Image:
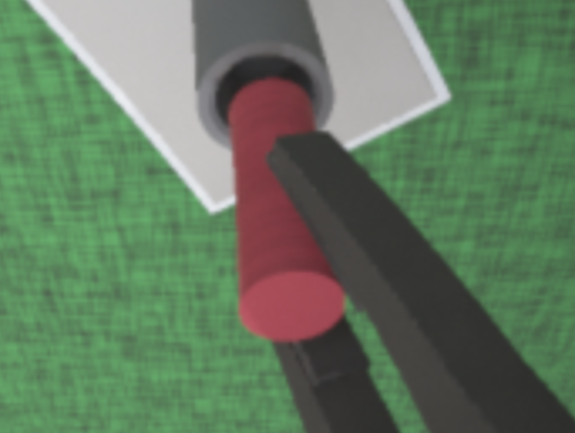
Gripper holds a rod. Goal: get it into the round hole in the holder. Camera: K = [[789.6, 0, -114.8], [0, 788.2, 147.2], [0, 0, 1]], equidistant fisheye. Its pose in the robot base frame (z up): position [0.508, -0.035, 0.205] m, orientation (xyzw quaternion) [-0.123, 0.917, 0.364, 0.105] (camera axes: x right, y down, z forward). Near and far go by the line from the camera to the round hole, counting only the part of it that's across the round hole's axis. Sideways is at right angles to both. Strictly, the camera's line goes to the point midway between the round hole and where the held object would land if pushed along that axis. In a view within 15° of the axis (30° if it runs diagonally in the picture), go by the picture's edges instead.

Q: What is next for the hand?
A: It's lined up and straight, so push it straight in.
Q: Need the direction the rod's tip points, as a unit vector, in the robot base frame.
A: [0.00, 0.00, -1.00]
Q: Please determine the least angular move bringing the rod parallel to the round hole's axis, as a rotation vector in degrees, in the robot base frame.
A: [0, 0, 0]
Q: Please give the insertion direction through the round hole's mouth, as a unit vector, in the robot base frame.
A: [0.00, 0.00, -1.00]
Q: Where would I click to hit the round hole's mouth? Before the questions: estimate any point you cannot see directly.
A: (265, 102)
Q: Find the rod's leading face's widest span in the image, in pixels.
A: 83
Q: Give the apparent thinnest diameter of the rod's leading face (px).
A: 68
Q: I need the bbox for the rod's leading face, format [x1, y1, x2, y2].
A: [229, 79, 311, 147]
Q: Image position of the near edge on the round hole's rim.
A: (258, 59)
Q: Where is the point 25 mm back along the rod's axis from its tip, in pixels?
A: (281, 196)
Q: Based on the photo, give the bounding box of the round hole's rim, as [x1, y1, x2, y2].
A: [215, 58, 316, 143]
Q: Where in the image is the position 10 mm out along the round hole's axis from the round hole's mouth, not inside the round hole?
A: (269, 131)
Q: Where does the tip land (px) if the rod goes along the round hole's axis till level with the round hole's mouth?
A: (268, 99)
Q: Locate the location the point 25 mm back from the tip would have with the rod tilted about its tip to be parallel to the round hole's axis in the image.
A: (281, 196)
